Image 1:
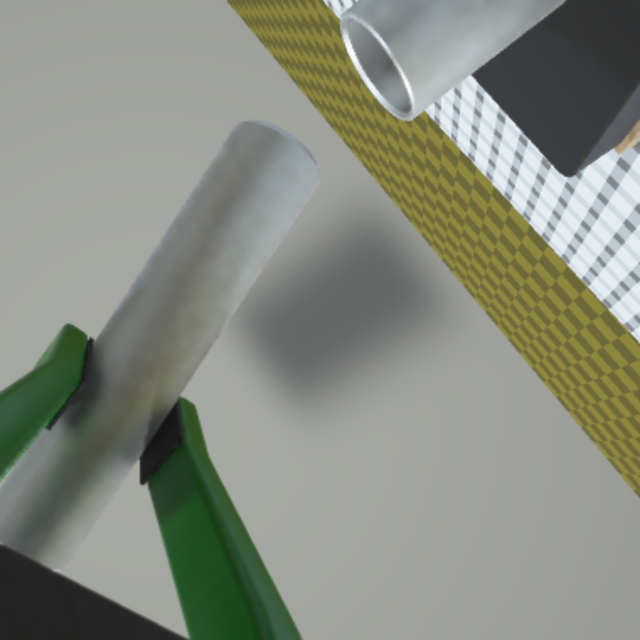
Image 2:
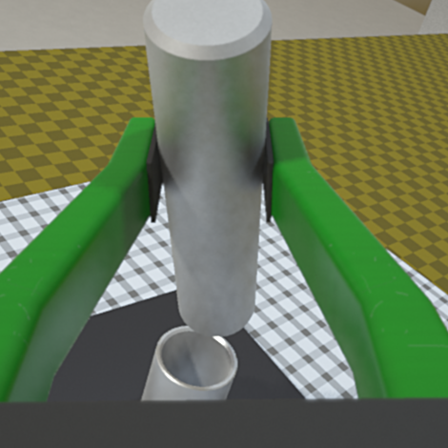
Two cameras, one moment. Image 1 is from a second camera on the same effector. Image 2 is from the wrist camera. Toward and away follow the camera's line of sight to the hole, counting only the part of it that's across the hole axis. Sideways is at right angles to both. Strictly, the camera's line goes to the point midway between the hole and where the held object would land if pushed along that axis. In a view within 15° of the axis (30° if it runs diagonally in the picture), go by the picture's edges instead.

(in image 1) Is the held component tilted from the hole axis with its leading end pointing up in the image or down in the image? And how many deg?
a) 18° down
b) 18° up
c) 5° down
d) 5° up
b
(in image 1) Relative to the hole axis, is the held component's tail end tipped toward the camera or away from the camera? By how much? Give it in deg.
toward, 17°
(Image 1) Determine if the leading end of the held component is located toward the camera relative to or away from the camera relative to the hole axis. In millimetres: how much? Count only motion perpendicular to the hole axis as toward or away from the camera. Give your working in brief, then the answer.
Image 1: leading end at [280, 149], hole at [375, 69]
Image 2: leading end at [217, 304], hole at [197, 356]
Let g be the gap along the axis, d the offset away from image 1's camera, and s the offset downward in image 1
s ≈ 0.7 mm
In image 1 it looks 28.1 mm out along the axis: 0.97 g + 0.26 d = 28.1
In image 2 it looks 18.6 mm out along the axis: 0.7 g + 0.65 d - 0.29 s = 18.6
Solving: g = 29.8 mm, d = -3.2 mm
=> toward, 3.2 mm
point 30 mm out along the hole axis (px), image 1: [277, 148]
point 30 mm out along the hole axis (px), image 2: [216, 297]
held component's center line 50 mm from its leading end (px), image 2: [214, 221]
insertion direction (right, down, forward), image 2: [-0.27, 0.84, 0.48]
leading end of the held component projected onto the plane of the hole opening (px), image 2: [197, 363]
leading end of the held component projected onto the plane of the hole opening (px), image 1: [380, 68]
